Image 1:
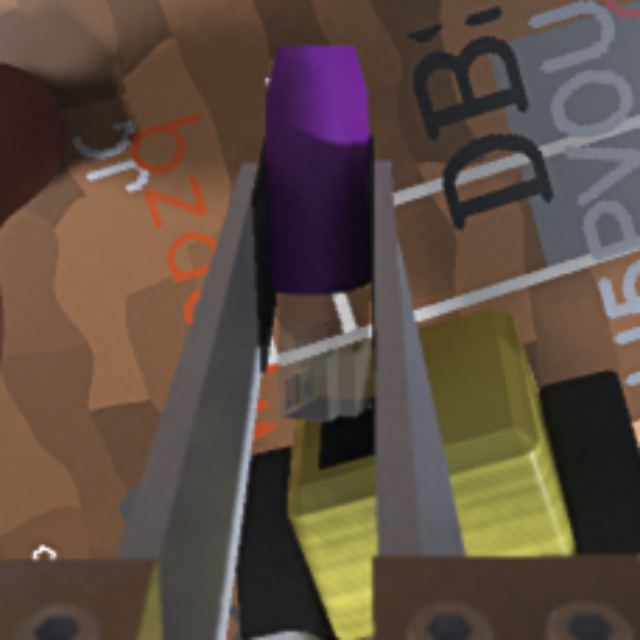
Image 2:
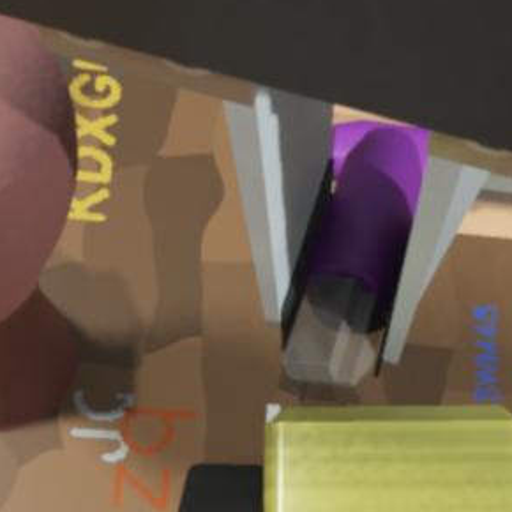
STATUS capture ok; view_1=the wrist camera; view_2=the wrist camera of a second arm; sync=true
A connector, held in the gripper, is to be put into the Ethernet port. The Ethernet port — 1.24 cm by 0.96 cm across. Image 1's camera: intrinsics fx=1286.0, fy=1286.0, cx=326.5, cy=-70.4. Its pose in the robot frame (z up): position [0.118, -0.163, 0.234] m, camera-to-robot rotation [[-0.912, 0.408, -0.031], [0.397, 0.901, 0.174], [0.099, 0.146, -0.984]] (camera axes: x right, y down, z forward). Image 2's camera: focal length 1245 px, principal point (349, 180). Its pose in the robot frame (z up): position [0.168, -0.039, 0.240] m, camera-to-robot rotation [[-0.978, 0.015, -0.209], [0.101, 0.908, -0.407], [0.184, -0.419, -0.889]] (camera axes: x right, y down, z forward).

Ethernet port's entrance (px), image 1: (347, 431)
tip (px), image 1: (323, 409)
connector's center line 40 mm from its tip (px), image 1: (316, 88)
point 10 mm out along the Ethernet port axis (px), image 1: (322, 364)
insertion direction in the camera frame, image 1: [0.32, 0.92, 0.21]
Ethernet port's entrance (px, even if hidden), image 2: (331, 420)
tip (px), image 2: (316, 390)
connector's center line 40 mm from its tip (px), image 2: (384, 178)
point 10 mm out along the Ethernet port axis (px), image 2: (330, 345)
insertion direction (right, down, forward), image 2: [0.02, 0.92, -0.39]
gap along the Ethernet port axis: 0.004 m
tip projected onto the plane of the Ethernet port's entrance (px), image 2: (316, 421)
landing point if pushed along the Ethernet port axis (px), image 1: (333, 435)
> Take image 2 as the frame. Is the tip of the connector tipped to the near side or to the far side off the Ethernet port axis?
near side
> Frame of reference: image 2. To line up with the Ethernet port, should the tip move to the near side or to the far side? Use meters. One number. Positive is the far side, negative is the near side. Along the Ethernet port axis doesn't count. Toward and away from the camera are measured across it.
0.000
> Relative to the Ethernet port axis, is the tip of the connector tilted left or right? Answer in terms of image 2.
left
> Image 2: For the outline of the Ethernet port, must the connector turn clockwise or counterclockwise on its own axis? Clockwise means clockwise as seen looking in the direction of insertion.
counterclockwise
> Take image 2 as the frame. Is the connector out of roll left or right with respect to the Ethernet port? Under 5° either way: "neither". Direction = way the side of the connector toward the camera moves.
left
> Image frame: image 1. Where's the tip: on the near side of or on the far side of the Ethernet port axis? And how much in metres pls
0.000 m
